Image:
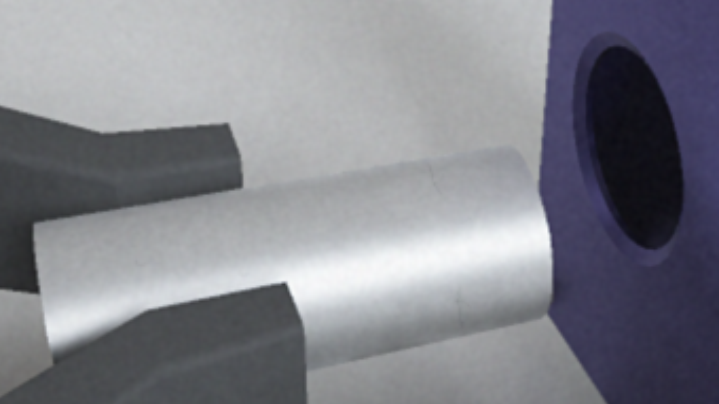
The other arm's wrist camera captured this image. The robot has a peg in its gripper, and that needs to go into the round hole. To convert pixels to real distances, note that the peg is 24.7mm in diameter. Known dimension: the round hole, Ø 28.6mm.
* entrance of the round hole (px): (624, 150)
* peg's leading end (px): (521, 232)
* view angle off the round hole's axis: 65 degrees
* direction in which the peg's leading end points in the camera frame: [0.91, -0.16, 0.39]
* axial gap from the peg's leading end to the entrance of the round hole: 14 mm
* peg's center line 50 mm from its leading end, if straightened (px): (140, 322)
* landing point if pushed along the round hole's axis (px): (608, 211)

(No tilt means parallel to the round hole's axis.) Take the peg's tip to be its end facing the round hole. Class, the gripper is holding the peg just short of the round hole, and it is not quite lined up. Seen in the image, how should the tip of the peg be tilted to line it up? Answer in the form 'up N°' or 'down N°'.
up 2°

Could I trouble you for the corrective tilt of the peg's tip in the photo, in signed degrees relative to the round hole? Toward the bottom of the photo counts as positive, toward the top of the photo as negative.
-2°

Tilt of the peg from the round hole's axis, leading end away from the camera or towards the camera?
towards

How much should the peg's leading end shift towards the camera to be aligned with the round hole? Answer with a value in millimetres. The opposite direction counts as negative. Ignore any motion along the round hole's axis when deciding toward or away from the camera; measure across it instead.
10

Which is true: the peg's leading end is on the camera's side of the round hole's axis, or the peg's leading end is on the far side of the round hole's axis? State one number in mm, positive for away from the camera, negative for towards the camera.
10
